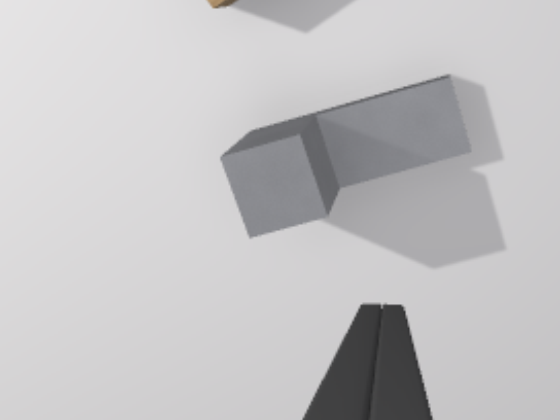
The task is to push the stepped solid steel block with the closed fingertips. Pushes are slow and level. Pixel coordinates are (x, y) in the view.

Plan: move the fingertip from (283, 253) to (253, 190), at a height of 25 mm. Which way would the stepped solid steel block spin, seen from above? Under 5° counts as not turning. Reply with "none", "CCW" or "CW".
CW
